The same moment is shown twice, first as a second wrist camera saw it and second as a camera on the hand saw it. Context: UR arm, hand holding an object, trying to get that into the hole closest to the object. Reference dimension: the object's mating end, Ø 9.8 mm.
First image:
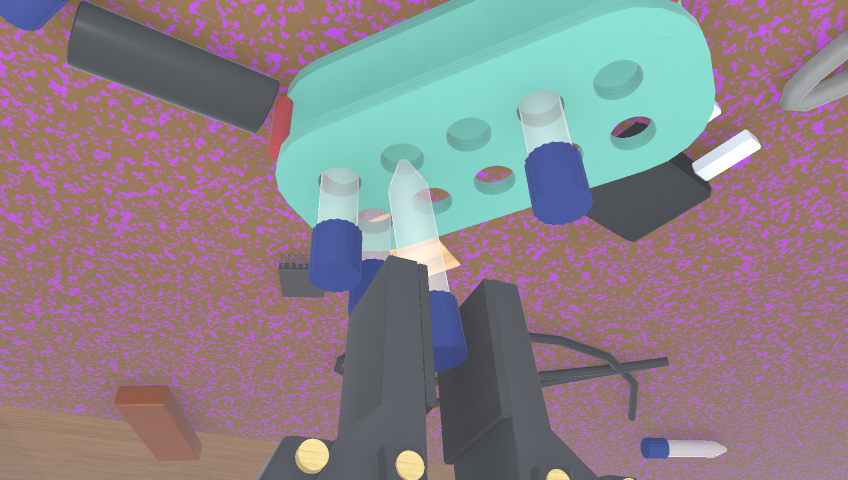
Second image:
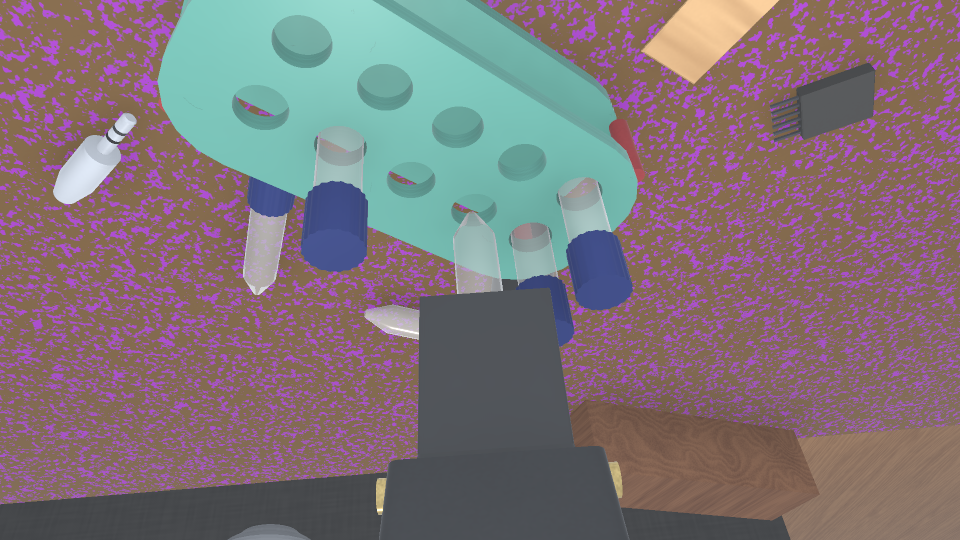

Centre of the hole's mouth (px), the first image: (402, 159)
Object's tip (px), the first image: (403, 162)
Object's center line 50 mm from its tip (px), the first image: (435, 342)
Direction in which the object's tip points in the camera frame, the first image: [-0.15, -0.81, 0.57]
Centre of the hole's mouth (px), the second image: (474, 210)
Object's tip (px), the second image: (471, 215)
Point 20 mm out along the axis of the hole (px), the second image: (481, 274)
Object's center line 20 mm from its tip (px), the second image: (477, 272)
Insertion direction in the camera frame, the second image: [-0.09, -0.77, 0.64]
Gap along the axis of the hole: 1.6 mm
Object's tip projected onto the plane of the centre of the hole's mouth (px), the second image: (471, 210)
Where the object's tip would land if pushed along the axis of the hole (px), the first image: (403, 157)
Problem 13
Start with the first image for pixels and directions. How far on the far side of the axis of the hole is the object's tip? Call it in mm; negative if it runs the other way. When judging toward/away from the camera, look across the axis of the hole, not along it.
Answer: -0.7
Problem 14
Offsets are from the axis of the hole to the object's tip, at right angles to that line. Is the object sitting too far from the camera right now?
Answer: No
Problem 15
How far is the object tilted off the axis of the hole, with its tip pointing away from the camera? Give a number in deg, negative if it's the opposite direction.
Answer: -3
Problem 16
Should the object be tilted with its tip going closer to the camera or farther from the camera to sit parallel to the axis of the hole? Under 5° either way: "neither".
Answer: neither
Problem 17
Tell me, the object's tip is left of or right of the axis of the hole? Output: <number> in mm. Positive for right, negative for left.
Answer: +0.3
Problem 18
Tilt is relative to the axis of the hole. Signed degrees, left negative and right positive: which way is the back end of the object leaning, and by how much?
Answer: +6°
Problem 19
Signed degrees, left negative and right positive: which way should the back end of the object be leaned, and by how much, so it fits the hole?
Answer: -6°
